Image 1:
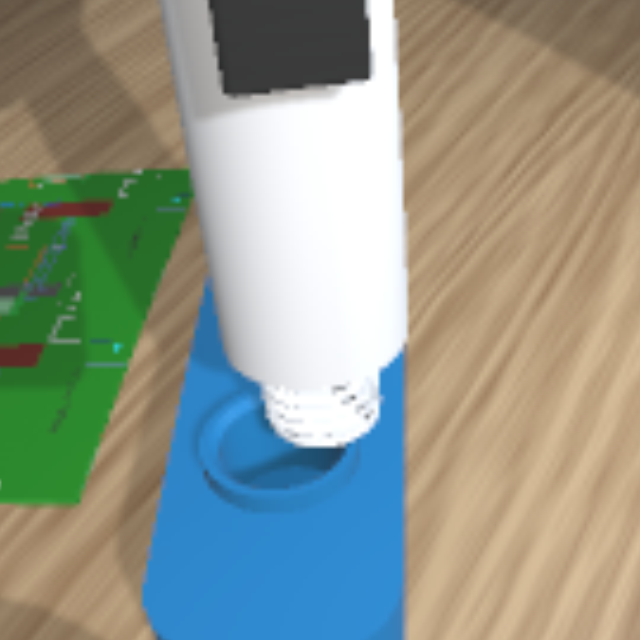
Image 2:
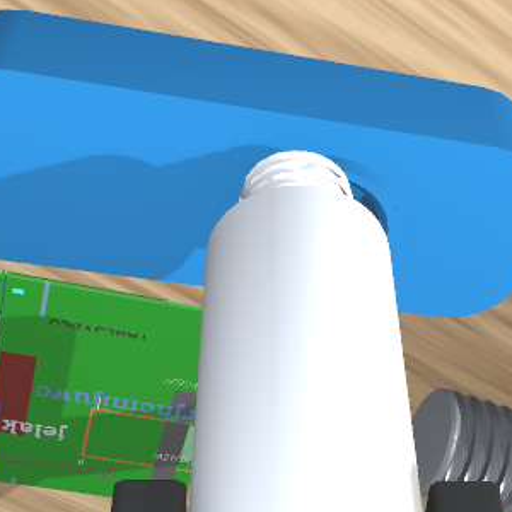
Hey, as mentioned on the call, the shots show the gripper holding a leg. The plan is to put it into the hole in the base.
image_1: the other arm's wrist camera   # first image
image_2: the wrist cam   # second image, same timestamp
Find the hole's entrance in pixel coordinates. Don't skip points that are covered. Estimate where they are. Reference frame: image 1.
[278, 437]
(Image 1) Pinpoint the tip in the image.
[324, 411]
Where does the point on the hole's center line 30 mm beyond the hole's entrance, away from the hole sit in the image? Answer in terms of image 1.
[249, 258]
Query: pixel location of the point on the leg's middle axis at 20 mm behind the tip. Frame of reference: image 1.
[311, 296]
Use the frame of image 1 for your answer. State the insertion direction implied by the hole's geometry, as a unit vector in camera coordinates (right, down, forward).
[0.07, 0.62, 0.78]
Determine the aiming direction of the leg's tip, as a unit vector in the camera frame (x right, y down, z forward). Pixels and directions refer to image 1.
[0.07, 0.63, 0.78]
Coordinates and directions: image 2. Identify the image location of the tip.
[296, 194]
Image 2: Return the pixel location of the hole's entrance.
[321, 231]
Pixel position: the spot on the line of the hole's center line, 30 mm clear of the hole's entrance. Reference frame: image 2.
[330, 377]
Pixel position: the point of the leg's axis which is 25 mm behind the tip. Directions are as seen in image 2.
[299, 311]
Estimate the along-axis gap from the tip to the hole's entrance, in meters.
0.0002
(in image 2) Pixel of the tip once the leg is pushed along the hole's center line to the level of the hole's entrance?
[296, 193]
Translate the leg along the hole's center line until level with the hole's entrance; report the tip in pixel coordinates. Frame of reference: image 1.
[324, 412]
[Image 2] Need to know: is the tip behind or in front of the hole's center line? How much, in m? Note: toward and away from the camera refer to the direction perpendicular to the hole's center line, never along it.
0.0070 m in front
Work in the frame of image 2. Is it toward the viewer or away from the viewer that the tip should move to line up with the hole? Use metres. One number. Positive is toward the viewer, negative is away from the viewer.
-0.0070
